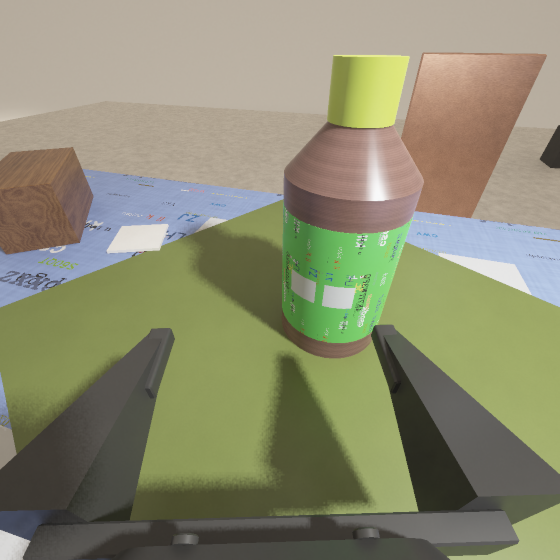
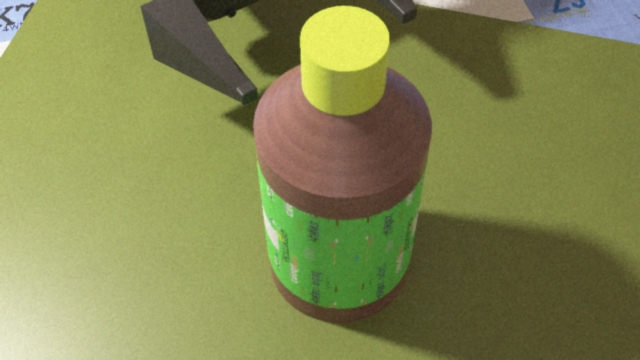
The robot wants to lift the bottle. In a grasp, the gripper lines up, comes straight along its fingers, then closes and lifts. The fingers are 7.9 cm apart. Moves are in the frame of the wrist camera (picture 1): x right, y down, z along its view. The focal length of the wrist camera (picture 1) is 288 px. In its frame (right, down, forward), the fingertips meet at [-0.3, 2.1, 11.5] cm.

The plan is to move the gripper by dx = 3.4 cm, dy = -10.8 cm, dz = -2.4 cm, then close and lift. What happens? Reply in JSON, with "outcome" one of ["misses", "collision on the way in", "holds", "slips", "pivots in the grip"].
{"outcome": "misses"}

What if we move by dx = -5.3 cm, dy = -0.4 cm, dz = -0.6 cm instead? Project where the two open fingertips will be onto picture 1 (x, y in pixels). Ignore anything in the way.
[24, 325] and [236, 322]

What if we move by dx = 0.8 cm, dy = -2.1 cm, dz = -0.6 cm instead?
[190, 281] and [398, 279]
